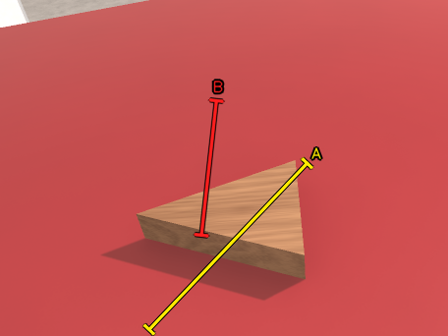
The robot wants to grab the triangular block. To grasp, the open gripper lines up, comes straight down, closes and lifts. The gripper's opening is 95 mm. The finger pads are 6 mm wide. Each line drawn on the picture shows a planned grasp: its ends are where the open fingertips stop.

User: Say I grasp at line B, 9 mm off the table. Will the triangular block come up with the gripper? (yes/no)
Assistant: no
